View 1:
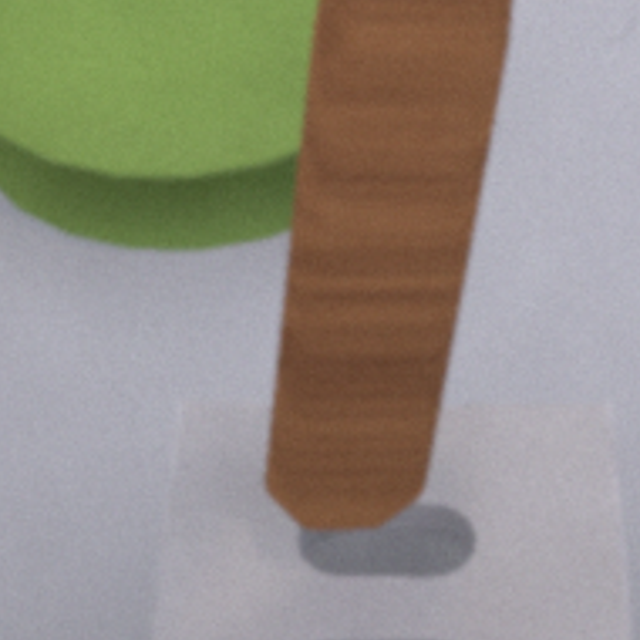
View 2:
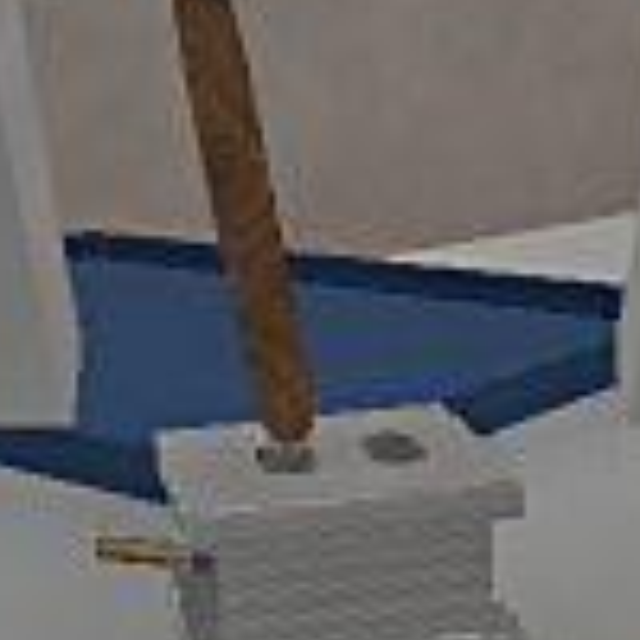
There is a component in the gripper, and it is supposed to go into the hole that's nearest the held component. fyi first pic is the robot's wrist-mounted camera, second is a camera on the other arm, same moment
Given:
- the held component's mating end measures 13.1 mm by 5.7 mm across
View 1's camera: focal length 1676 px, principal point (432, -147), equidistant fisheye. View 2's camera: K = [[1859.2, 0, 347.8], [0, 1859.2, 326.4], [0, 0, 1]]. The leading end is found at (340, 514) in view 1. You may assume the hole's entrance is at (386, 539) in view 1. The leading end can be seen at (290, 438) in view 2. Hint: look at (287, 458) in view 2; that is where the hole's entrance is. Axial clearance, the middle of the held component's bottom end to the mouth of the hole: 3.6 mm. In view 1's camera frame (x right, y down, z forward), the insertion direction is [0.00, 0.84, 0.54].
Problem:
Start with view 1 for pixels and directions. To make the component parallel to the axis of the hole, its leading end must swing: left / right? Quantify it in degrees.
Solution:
Right, 8.0 degrees
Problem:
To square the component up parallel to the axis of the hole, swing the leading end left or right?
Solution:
Right
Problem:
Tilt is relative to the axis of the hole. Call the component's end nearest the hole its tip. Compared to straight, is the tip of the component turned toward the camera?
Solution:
Yes
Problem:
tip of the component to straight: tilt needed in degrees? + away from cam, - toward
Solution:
+6.5°
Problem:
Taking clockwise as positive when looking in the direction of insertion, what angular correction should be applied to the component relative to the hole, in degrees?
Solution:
9.8°
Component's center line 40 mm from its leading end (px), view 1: (398, 123)
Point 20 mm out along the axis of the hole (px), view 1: (381, 392)
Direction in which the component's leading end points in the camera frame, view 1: [-0.13, 0.90, 0.42]
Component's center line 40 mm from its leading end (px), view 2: (226, 123)
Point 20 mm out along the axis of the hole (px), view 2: (278, 305)
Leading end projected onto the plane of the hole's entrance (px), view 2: (292, 466)
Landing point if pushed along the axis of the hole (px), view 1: (342, 538)
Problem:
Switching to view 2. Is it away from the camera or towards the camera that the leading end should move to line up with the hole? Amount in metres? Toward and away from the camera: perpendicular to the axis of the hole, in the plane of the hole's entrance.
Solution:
Away, 0.0037 m
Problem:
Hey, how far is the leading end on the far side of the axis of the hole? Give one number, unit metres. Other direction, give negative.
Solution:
-0.0037
